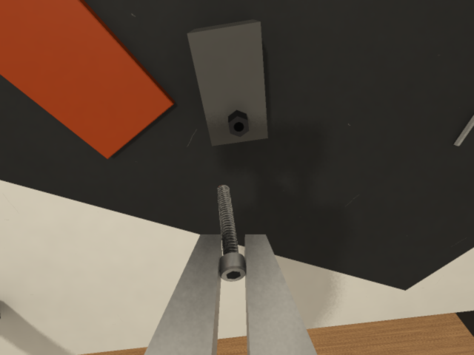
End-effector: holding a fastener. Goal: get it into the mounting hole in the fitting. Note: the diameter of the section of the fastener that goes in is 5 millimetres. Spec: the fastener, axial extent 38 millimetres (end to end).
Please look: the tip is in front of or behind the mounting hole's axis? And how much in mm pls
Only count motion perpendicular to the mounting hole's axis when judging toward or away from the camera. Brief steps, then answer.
Tip at (223, 189), mounting hole at (238, 126)
Gap along the axis ≈ 49.9 mm
Pushed straight in, it lands at (223, 135)
Its miss has a component of 8.1 px away from the viewer
Scale that way ≈ 1.61 px/mm
Offset = 8.1 / 1.61 = 5.0 mm
So: 5.0 mm behind

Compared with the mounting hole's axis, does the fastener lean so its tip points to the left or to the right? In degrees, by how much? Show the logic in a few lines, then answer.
Tip at (223, 189)
30 mm back along its center line: (230, 251)
If it were straight, that would be at (222, 250)
The difference has a component of 7.7 px to the right
At about 3.27 px/mm, that's 7.7 / 3.27 = 2.4 mm
Its back end leans asin(2.4 / 30) = 5° that way, so its tip points to the left
So: 5° left

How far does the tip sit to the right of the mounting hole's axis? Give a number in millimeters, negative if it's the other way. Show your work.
Tip at (223, 189), mounting hole at (238, 126)
Gap along the axis ≈ 49.9 mm
Pushed straight in, it lands at (223, 135)
Its miss has a component of 15.9 px to the left
Scale that way ≈ 1.74 px/mm
Offset = 15.9 / 1.74 = 9.1 mm
So: -9.1
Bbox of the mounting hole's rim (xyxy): [233, 122, 244, 131]
